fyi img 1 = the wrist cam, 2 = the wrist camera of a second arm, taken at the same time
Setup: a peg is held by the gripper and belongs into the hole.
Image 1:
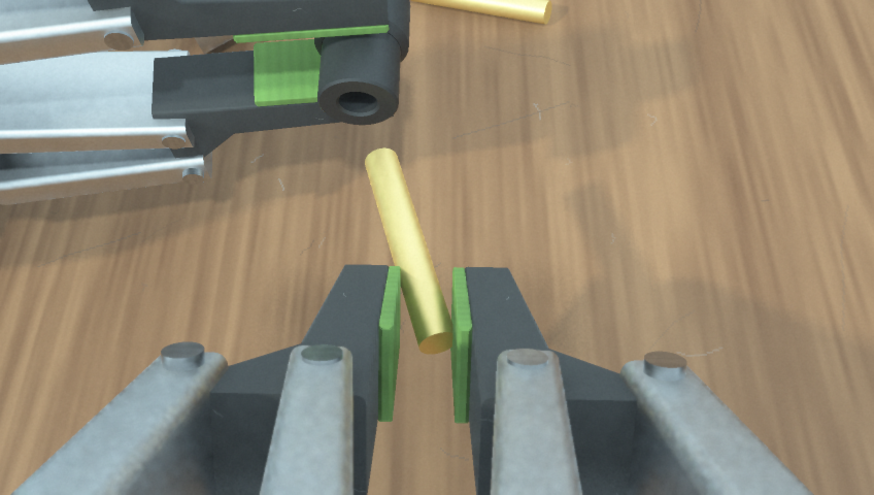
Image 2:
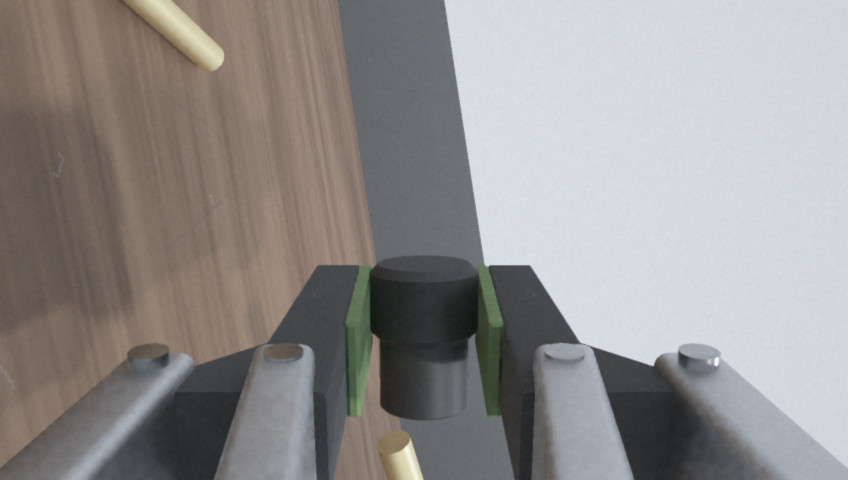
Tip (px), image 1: (381, 160)
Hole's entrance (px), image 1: (357, 104)
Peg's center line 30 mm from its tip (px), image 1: (422, 291)
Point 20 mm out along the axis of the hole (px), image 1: (351, 203)
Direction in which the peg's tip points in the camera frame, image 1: [-0.26, -0.77, 0.59]
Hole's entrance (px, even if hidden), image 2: (424, 404)
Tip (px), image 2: (393, 442)
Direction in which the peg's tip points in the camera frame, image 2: [-0.24, -0.88, -0.41]
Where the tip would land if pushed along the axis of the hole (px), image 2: (392, 395)
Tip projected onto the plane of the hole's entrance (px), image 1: (382, 121)
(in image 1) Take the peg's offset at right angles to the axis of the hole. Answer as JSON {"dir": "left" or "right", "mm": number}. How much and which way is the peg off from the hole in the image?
{"dir": "right", "mm": 4.7}
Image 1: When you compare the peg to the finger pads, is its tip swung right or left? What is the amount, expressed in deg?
Left, 15.7°
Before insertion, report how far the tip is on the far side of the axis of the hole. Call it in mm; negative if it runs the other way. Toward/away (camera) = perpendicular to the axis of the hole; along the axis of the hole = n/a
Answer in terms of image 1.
5.0
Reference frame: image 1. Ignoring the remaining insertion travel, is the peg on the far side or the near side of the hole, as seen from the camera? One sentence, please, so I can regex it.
It is on the far side.
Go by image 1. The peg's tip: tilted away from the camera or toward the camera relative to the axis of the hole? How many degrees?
Away, 15.4°
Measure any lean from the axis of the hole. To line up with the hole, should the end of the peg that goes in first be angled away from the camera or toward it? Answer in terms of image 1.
toward
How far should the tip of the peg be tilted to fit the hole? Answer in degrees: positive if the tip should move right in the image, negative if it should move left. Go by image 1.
+14.4°
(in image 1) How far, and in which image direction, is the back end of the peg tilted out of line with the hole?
14.4° to the right
